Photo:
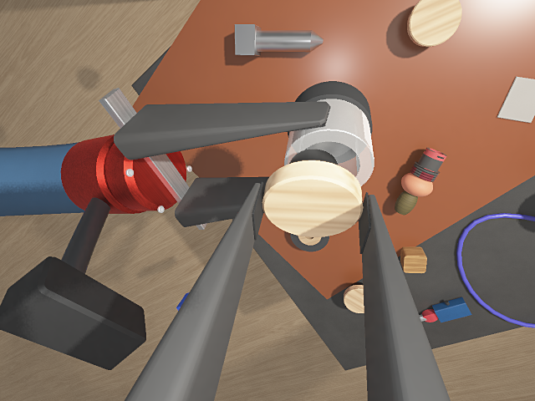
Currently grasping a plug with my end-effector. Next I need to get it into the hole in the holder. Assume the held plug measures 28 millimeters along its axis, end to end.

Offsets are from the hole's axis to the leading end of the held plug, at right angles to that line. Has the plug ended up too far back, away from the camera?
No

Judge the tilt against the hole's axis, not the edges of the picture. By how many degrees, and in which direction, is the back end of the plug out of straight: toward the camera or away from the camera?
3.6°, away from the camera

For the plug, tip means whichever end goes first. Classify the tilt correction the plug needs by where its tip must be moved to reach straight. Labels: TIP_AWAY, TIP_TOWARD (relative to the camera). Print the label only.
TIP_AWAY

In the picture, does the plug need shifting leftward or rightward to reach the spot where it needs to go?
It needs shifting rightward.

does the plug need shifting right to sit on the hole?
yes
